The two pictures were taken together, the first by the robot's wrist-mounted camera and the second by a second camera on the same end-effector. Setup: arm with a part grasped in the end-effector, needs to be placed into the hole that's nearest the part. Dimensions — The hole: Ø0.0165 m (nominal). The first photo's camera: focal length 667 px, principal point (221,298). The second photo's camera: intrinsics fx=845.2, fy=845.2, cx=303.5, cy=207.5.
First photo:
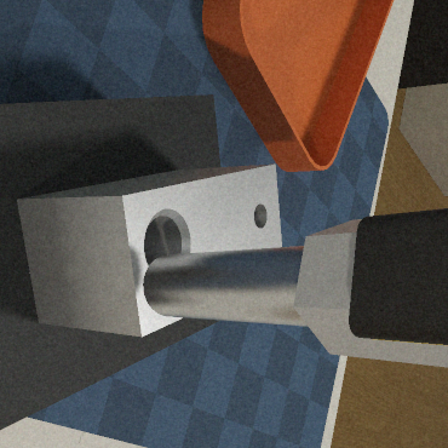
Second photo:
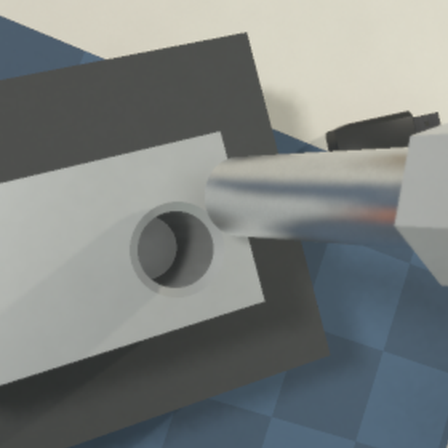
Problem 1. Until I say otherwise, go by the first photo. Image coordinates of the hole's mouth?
(168,245)

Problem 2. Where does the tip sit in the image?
(165,285)

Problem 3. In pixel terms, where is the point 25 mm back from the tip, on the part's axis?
(223,285)

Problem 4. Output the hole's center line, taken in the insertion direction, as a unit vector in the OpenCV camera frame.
[-0.81, -0.07, 0.58]

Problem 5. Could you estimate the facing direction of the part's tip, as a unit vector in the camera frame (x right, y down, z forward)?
[-0.61, -0.02, 0.79]

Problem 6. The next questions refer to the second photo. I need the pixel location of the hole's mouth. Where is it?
(178,249)

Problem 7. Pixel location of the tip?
(233,196)

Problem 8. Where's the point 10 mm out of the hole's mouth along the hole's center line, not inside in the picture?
(188,250)

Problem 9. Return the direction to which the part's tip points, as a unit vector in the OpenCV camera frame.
[-0.61, -0.02, 0.79]

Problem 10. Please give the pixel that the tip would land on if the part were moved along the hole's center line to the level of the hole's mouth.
(222,198)

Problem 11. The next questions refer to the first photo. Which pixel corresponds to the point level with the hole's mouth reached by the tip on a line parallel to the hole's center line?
(142,283)

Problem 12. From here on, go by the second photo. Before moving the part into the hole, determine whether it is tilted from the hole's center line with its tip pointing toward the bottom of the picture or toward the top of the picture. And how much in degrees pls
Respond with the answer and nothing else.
up, 3°

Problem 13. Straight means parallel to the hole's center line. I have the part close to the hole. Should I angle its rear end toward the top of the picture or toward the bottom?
Top

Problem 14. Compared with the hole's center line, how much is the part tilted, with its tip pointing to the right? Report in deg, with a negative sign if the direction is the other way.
-17

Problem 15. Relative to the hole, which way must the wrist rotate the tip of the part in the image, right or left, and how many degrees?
Right, 17 degrees

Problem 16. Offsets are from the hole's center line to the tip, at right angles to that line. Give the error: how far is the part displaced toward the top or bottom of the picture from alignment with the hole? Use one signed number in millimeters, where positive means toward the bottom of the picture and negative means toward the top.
-11 mm

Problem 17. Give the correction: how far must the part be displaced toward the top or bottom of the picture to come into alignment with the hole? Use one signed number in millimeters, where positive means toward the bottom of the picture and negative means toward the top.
+11 mm

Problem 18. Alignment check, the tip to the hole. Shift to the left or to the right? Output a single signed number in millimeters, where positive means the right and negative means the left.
-10

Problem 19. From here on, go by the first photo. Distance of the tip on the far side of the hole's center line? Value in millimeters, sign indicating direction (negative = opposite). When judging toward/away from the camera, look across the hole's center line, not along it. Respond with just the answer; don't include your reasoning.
-10

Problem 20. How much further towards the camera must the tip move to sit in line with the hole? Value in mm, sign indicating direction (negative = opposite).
-10
